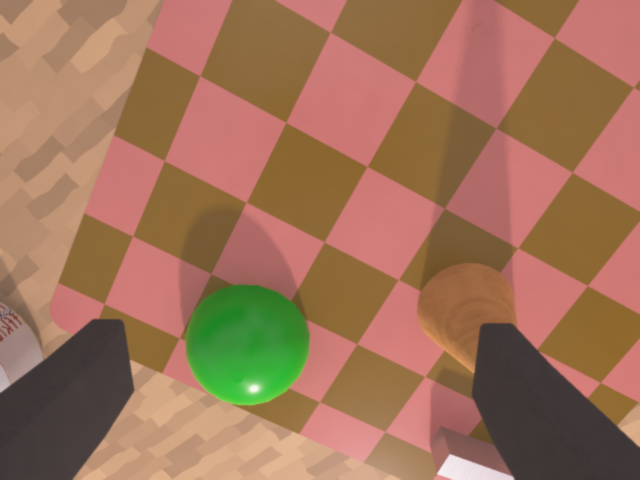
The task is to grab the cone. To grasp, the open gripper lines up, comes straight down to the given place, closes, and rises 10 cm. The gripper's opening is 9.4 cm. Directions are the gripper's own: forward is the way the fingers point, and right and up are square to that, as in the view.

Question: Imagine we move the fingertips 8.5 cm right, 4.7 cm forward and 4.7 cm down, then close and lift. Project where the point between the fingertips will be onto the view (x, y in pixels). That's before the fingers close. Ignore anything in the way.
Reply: [524, 397]

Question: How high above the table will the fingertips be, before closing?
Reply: 6.1 cm

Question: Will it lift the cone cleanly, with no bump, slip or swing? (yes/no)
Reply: yes

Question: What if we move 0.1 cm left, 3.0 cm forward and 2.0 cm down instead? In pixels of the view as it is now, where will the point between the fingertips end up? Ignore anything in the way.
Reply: [302, 359]

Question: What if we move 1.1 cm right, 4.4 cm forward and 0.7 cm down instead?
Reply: [337, 306]

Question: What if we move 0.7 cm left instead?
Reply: [275, 359]

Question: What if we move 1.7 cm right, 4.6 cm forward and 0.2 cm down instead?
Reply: [355, 293]
